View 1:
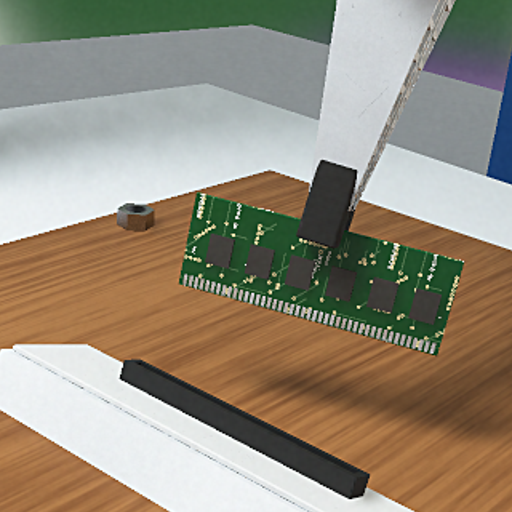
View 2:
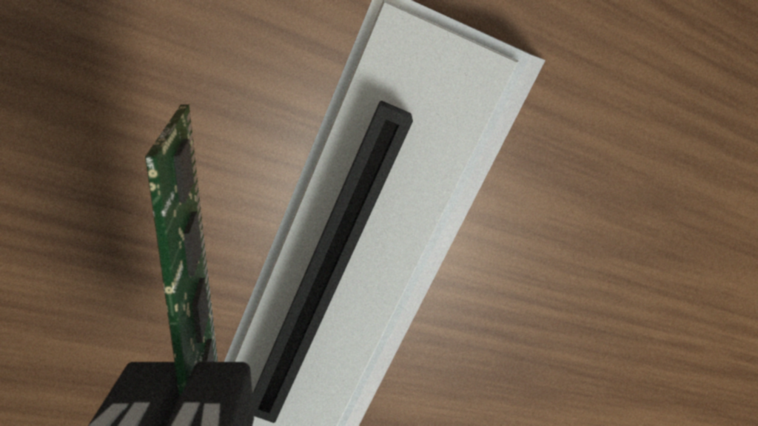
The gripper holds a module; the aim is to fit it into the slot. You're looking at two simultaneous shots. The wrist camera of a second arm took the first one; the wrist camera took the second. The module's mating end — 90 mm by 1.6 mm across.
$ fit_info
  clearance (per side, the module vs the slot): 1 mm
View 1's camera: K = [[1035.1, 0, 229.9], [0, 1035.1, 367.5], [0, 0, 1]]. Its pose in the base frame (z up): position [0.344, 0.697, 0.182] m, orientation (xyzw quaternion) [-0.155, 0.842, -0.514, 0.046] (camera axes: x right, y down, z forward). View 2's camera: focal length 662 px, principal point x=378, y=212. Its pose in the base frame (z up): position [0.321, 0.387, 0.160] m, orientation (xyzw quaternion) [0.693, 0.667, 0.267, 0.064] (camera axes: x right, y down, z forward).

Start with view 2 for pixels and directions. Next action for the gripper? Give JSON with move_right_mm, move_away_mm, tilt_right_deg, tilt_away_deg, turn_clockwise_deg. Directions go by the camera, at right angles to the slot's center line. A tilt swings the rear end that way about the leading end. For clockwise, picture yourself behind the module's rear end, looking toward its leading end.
{"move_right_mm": 23.3, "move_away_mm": 0.7, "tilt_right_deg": -7, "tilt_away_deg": -1, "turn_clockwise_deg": 23}
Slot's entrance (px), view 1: x=238, y=413
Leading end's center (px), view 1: x=304, y=318
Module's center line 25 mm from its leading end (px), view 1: x=322, y=246
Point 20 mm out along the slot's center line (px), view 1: x=256, y=355
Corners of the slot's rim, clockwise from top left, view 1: x=134, y=362, x=141, y=362, x=358, y=471, x=352, y=472
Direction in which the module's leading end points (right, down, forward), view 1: [-0.20, 0.92, 0.32]
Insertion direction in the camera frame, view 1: [-0.28, 0.93, 0.23]
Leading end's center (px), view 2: x=208, y=309
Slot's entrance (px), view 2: x=322, y=278
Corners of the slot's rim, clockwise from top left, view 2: x=385, y=120, x=399, y=126, x=269, y=412, x=257, y=408
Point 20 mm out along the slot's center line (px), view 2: x=316, y=315
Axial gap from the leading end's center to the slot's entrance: 32 mm
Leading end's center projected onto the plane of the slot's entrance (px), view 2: x=238, y=249
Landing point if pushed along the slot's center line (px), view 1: x=276, y=408
